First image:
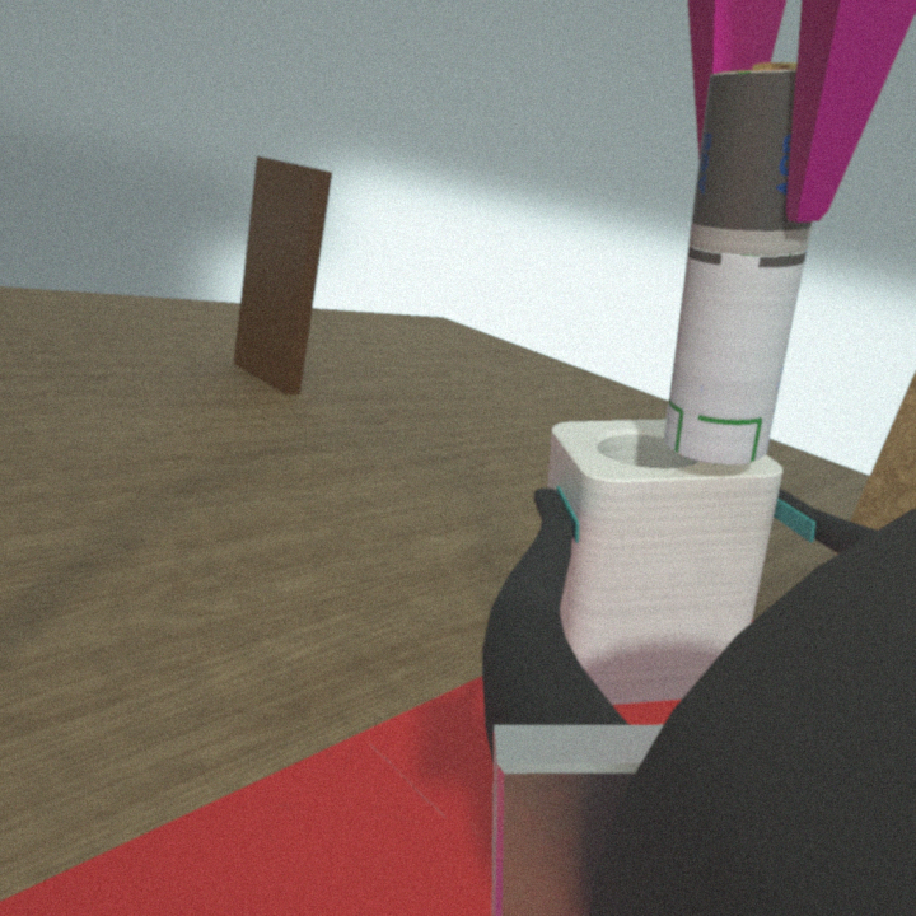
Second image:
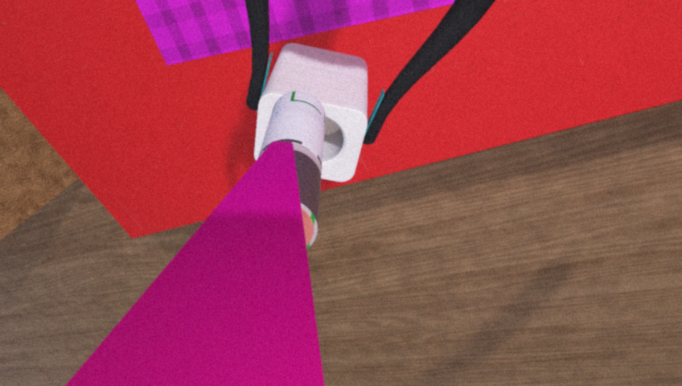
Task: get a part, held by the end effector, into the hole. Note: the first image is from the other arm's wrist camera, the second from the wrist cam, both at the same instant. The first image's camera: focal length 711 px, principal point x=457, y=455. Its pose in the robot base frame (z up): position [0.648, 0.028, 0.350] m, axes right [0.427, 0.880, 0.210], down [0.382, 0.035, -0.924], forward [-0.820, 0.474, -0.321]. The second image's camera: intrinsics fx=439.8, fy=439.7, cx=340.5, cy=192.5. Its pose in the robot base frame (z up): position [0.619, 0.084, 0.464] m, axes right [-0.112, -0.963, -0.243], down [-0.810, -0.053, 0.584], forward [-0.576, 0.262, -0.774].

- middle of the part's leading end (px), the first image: x=714, y=444
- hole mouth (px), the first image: x=647, y=447
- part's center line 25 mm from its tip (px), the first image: x=732, y=329
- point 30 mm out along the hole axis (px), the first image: x=664, y=318
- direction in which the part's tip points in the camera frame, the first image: [0.01, 0.90, 0.43]
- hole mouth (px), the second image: x=316, y=141
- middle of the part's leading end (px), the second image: x=299, y=115
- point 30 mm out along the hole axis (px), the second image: x=309, y=182
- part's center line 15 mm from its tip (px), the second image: x=295, y=133
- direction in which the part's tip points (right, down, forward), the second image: [0.00, -0.57, 0.82]
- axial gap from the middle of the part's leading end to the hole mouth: 5.8 mm
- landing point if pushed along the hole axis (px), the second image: x=300, y=108
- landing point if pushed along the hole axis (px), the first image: x=710, y=468

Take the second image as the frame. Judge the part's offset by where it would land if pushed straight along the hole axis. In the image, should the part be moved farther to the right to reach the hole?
Yes

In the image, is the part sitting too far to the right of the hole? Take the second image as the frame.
No

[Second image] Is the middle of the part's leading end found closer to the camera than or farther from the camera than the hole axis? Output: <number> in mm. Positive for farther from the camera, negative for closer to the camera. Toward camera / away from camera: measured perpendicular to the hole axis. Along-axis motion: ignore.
-13.2

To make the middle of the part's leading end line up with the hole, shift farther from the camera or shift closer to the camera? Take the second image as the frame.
farther

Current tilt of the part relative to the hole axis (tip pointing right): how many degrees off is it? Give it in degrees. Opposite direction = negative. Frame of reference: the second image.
-2

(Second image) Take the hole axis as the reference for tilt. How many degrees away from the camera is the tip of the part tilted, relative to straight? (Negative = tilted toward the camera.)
3°
